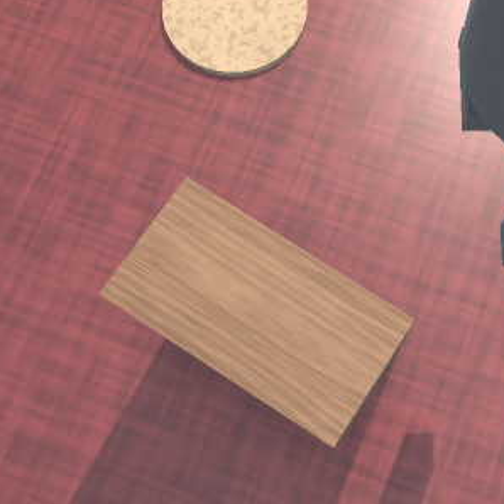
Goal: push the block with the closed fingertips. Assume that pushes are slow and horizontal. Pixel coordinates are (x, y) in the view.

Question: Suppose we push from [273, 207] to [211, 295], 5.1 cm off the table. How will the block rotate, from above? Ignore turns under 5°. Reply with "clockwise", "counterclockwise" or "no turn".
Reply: counterclockwise
